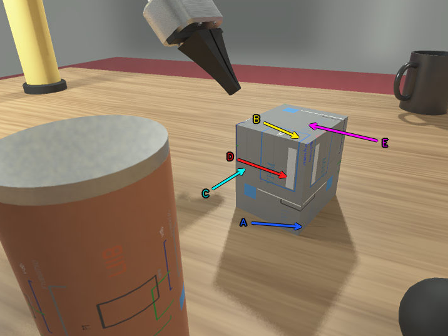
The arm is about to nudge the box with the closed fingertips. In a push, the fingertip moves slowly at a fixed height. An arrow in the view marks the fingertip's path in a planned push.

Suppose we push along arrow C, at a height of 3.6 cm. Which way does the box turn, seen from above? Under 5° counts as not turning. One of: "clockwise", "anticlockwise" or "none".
clockwise
